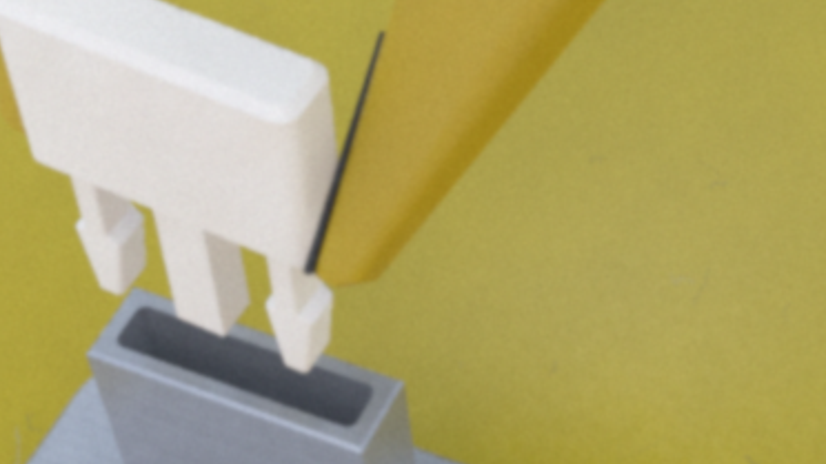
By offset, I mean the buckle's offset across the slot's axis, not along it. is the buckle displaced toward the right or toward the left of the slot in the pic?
toward the left
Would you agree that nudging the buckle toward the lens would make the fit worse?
No
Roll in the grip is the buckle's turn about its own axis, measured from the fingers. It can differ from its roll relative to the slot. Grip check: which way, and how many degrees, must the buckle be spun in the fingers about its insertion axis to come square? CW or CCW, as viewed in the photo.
CW 5.1°
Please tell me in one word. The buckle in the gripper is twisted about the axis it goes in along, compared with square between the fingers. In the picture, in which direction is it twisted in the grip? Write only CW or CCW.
CCW
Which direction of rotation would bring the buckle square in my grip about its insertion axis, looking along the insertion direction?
Clockwise
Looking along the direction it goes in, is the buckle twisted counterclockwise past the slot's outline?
No.
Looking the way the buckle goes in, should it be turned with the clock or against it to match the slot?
Against it
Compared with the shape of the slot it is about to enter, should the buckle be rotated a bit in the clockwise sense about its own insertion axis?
No
